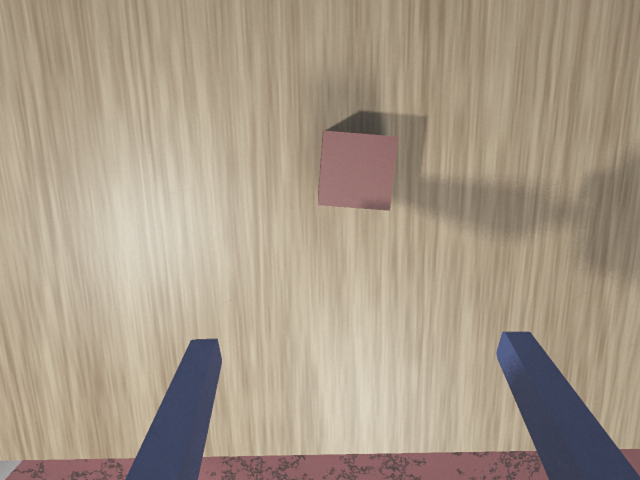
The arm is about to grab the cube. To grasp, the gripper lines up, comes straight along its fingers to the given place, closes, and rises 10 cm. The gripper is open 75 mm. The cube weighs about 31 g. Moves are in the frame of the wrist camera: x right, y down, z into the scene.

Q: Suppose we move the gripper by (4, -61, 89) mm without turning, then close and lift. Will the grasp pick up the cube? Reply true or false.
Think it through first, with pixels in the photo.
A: Open fingertips: (272, 172) and (429, 168)
Their height above the table: 17 mm
Way in: clear.
The fingers overlap it by 18 mm from their tips.
Width at the pads: 33 mm
Once gripped, the pads press on it about 5° from head-on.
Weight: about 31 g
Center of mass: (354, 168)
The pads can hold that.
Answer: true

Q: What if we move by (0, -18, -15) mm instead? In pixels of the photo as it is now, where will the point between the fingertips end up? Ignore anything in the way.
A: (367, 285)
